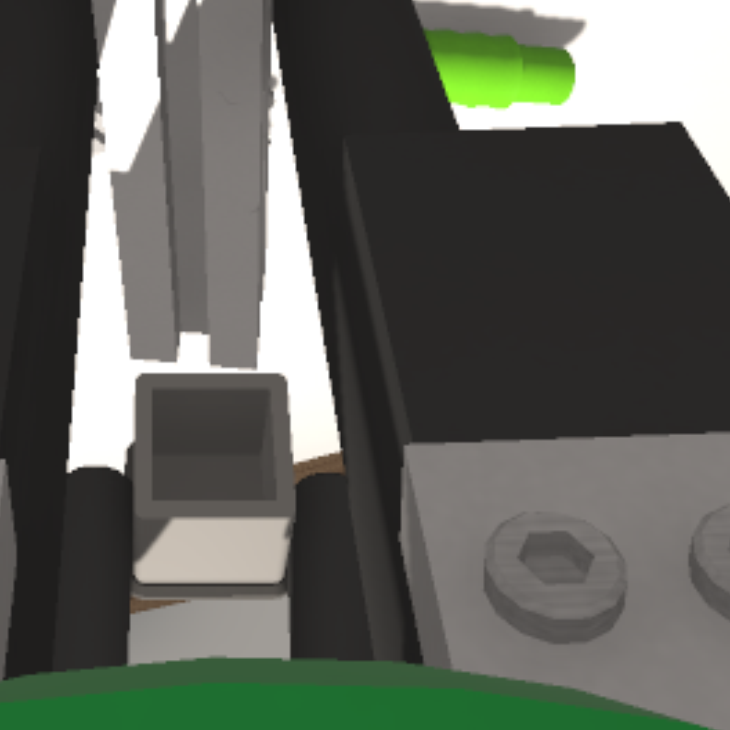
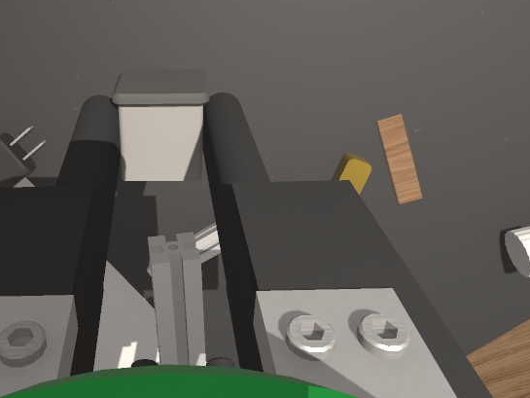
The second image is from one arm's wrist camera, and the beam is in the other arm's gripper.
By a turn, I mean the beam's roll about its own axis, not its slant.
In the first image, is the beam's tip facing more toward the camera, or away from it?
away

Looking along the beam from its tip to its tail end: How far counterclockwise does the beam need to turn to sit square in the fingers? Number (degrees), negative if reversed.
-8

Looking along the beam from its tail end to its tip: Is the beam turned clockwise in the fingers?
yes

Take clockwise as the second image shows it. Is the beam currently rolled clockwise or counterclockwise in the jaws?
counterclockwise

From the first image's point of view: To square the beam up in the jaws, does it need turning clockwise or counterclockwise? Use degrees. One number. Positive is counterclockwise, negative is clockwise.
8
